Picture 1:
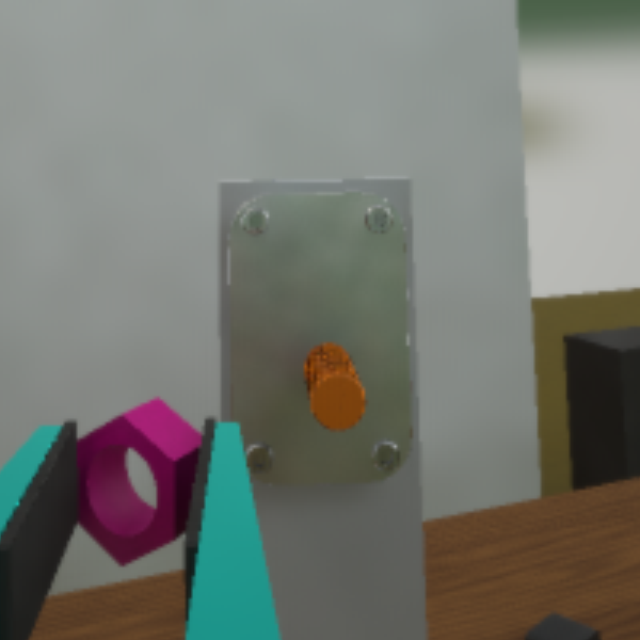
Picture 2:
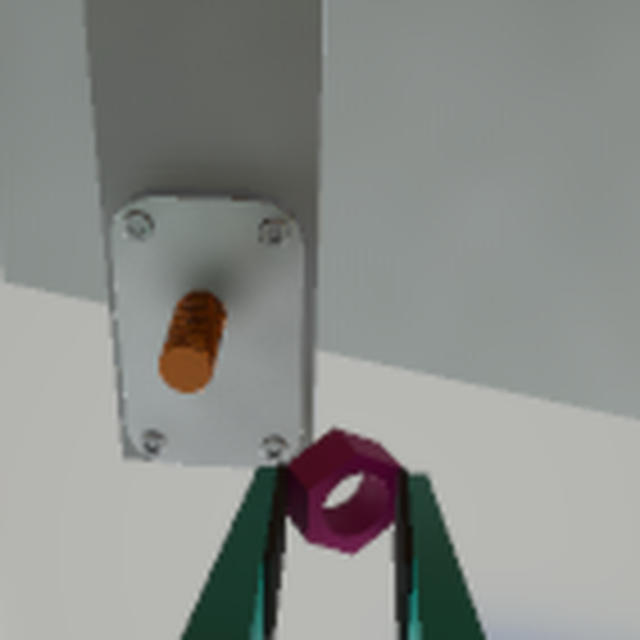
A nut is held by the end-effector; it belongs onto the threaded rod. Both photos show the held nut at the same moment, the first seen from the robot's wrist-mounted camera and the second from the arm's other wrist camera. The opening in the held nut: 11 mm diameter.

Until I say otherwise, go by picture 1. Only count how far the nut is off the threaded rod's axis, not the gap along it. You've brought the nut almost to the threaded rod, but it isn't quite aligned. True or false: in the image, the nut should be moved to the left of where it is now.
False

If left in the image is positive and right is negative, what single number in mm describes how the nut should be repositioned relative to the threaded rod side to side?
-27 mm

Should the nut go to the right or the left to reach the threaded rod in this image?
The right

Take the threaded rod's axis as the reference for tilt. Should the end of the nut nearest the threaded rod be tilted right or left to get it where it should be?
left

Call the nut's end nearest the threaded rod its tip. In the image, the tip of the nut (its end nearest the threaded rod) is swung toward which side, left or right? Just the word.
right

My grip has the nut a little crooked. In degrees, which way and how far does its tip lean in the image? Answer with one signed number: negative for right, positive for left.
-27°
